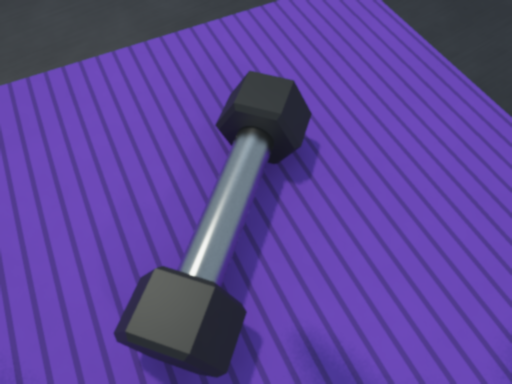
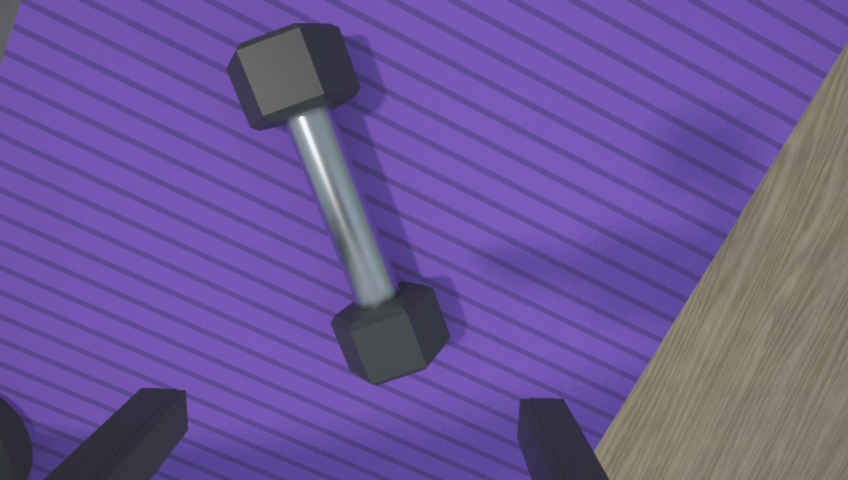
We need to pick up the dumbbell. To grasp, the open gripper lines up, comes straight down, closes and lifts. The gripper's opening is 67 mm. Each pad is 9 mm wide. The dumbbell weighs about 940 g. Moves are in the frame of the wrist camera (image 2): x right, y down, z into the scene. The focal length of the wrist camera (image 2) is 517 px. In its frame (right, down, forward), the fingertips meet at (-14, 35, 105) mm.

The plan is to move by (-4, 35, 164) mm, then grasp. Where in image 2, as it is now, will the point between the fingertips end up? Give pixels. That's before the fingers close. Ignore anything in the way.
(388, 374)

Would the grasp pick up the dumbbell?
No.

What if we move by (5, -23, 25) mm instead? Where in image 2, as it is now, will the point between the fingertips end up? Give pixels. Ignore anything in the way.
(389, 290)

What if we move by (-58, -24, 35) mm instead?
(155, 280)

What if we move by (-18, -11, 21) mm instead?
(292, 340)

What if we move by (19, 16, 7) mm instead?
(446, 476)
